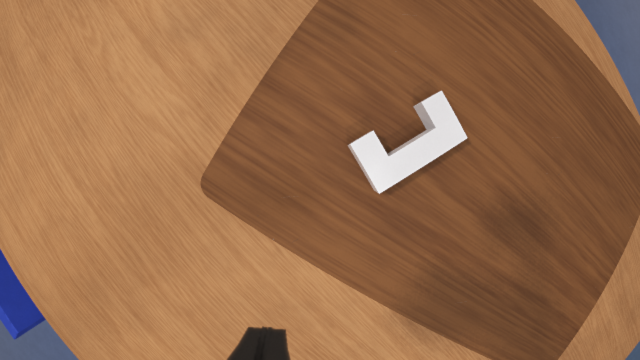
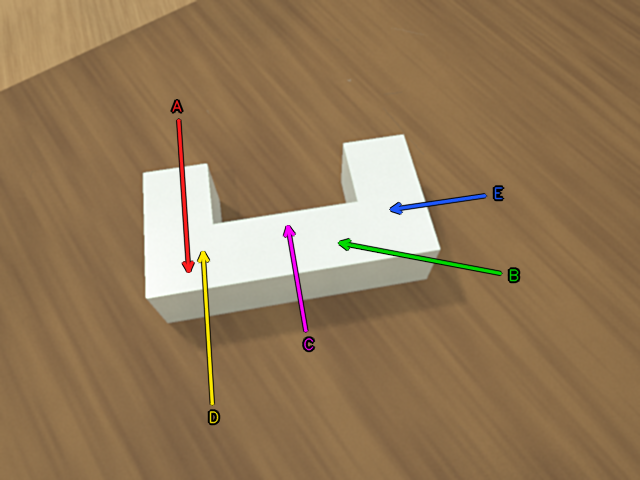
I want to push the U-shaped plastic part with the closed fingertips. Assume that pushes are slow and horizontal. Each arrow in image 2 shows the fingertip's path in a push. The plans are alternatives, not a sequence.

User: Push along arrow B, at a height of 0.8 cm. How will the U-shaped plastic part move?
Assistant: It slides along with almost no turn.

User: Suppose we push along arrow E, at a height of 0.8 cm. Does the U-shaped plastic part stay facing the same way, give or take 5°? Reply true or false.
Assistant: true
